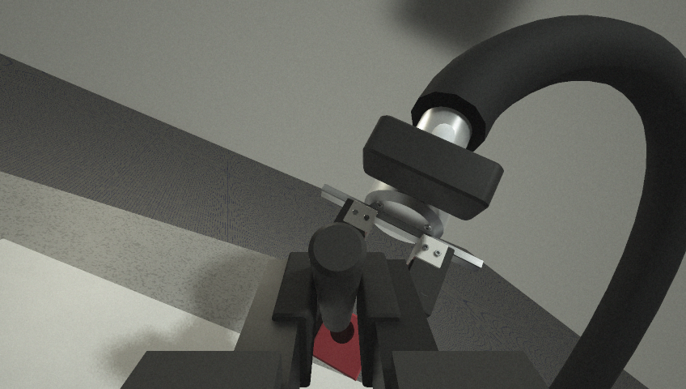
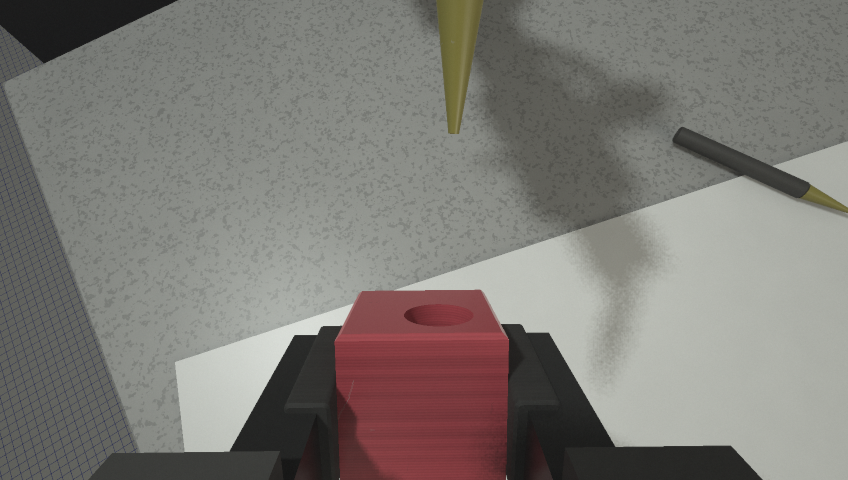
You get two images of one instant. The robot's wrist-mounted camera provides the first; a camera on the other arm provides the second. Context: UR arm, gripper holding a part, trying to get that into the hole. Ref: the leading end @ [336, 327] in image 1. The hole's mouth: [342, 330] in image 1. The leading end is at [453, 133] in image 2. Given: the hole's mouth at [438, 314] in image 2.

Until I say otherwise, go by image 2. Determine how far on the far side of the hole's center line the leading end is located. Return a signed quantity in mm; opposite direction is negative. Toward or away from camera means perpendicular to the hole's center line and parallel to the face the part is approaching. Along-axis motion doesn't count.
1.6

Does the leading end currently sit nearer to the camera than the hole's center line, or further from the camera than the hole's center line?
Further

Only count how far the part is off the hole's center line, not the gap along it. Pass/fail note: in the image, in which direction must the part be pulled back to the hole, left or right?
Left

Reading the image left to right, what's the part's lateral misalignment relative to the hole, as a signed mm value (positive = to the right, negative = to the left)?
+2.8 mm

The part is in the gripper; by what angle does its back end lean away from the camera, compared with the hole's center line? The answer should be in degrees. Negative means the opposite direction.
-4.0

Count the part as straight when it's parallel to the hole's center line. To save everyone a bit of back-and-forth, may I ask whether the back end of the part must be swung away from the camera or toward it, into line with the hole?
Away

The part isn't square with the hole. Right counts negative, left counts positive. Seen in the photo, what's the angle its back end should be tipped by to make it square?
2.5°

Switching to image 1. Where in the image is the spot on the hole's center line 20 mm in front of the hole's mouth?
[342, 328]

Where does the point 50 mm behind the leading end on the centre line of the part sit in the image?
[336, 306]

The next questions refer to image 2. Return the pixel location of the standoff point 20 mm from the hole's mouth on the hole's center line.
[438, 207]

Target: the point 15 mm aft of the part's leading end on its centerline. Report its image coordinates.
[457, 43]

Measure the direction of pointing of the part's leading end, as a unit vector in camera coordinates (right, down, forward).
[-0.03, 0.97, 0.22]

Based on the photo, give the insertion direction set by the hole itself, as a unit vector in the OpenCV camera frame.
[0.01, 0.99, 0.15]

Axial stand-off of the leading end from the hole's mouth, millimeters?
33.0 mm

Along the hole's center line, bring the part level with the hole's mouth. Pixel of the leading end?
[453, 311]

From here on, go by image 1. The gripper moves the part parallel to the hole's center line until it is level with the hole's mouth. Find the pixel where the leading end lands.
[336, 330]
